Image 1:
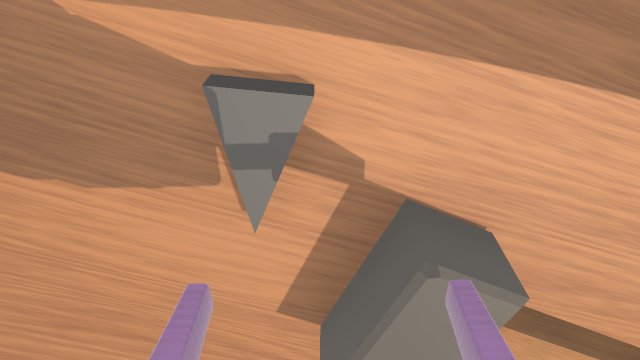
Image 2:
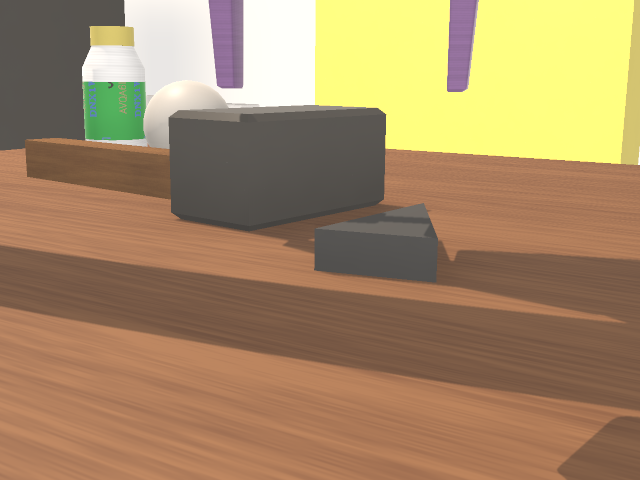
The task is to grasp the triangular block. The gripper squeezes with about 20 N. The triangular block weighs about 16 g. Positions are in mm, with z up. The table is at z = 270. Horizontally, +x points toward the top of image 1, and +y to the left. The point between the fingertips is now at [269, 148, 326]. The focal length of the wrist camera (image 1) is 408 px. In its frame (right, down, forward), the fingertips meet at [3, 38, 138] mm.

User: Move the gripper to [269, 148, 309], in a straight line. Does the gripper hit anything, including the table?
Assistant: Yes.

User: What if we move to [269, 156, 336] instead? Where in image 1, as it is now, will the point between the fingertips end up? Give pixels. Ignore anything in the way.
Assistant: [304, 316]

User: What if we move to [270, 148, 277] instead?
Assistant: [326, 205]
